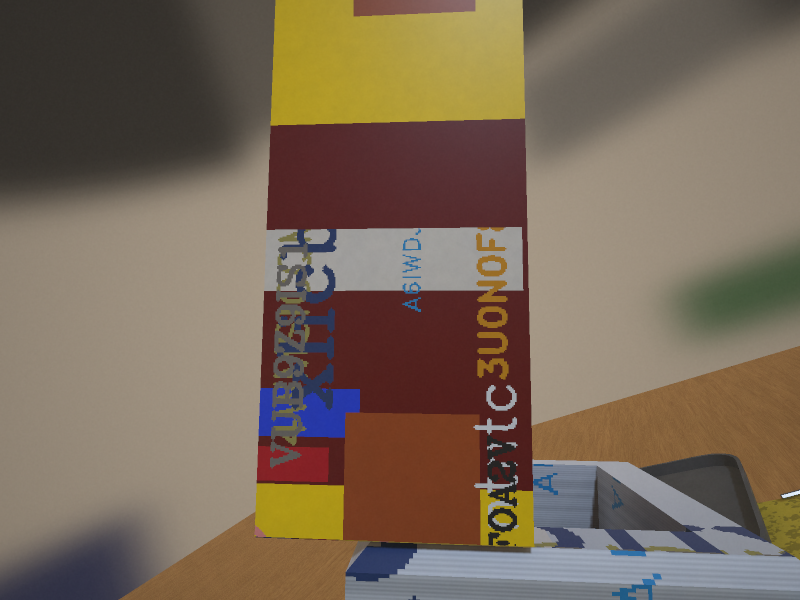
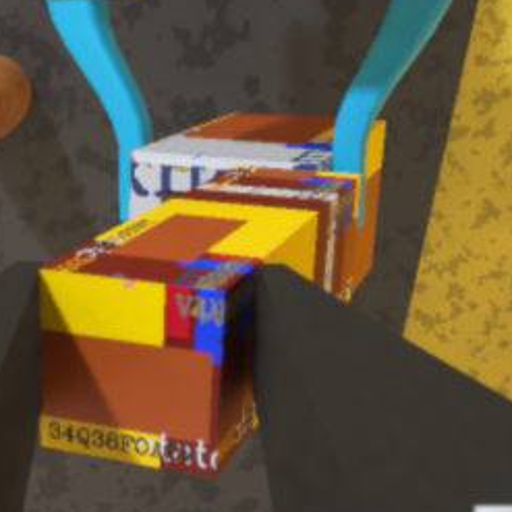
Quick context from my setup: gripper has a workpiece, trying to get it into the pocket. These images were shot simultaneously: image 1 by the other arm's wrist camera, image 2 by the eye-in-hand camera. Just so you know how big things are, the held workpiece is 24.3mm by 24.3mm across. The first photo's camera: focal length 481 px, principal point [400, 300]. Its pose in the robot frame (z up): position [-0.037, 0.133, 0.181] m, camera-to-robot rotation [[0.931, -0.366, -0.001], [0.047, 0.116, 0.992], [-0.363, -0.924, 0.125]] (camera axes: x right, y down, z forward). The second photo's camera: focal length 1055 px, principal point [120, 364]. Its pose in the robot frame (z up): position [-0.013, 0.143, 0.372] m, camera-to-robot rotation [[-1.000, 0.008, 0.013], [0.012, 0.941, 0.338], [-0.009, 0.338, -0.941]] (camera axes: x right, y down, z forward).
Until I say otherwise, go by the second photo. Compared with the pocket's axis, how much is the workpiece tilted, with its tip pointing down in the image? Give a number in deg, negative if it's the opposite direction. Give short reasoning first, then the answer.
Tip at [293, 231]
50 mm back along its center line: [217, 296]
If it were straight, that would be at [217, 296]
The difference has a component of 0.0 px up in the image
At about 6.2 px/mm, that's 0.0 / 6.2 = 0.0 mm
Its tail end leans asin(0.0 / 50) = 0° that way
So: 0

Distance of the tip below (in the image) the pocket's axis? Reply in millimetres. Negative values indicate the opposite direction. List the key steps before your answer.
Tip at [293, 231], pocket at [221, 260]
Gap along the axis ≈ 0.3 mm
Pushed straight in, it lands at [294, 231]
Its miss has a component of 36.2 px up in the image
Scale that way ≈ 4.88 px/mm
Offset = 36.2 / 4.88 = 7.4 mm
So: -7.4

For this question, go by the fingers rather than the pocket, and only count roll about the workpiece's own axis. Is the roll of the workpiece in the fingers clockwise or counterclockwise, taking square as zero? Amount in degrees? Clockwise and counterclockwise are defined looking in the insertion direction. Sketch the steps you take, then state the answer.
Across its tip, its midline runs from [234, 225] to [355, 237]
Square in the fingers, that would run from [234, 226] to [355, 236]
So it's rolled about 1° clockwise
So: clockwise, 1°

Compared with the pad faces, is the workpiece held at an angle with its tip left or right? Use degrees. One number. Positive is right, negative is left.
+21

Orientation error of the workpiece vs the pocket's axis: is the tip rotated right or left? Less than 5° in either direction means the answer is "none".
none

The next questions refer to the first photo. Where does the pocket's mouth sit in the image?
[521, 488]

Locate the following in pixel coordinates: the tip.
[401, 500]

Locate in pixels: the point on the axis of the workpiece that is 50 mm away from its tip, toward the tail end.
[404, 77]

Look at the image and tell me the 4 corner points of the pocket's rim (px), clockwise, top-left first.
[416, 461], [596, 465], [692, 532], [406, 522]

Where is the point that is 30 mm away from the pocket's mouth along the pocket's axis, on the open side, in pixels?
[517, 251]

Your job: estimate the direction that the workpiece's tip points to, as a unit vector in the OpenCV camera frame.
[-0.01, 0.99, -0.11]

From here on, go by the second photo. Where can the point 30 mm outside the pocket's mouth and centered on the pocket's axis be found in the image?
[172, 298]

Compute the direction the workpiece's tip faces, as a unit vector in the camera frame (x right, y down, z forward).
[0.38, -0.31, 0.87]

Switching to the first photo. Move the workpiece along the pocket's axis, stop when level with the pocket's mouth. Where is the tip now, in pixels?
[401, 503]
